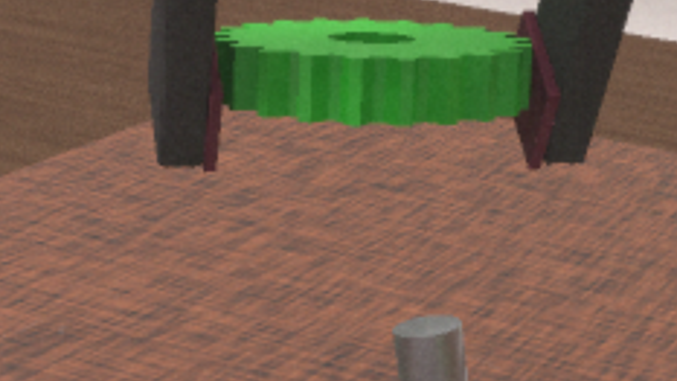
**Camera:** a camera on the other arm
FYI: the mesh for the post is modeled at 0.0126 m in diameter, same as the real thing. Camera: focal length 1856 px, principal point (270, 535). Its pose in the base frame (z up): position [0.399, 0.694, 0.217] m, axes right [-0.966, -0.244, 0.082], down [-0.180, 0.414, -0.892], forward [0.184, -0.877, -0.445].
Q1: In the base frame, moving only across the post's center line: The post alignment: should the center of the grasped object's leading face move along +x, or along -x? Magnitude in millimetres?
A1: 7.1 mm -x

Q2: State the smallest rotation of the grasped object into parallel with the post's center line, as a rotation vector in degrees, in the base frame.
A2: [-4, 9, 1]

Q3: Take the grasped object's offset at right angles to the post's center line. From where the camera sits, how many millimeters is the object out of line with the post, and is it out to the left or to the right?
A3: 5.0 mm, to the left

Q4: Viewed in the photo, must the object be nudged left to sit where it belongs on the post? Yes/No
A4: No

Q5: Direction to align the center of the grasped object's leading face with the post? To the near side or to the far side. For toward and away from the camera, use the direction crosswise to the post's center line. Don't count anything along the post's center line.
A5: Near side

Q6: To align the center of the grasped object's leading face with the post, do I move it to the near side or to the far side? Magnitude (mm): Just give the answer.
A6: 11.4 mm to the near side

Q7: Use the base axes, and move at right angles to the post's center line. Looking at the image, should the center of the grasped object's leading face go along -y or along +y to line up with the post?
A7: +y

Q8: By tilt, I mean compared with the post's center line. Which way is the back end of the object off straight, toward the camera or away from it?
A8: Away from the camera, by 2°.

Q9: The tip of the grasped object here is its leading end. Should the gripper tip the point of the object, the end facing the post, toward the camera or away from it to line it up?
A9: Away from it

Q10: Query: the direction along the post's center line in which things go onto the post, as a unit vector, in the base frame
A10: [-0.24, 0.00, -0.97]

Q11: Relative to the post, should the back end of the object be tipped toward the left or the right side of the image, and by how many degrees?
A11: Toward the left side, 10 degrees

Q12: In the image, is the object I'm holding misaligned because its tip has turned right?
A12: No

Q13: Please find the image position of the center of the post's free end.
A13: (426, 326)

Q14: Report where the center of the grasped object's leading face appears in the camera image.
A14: (369, 100)

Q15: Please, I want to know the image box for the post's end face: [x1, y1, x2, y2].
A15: [392, 315, 461, 337]

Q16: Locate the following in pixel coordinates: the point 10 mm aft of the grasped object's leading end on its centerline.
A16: (371, 42)

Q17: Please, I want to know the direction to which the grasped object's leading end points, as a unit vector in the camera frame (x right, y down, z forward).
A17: [-0.02, 0.93, 0.37]

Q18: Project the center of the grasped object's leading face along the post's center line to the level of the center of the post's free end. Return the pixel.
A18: (397, 312)

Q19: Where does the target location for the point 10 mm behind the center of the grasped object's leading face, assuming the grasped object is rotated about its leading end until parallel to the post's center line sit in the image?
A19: (361, 43)

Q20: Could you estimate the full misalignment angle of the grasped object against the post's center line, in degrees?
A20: 10
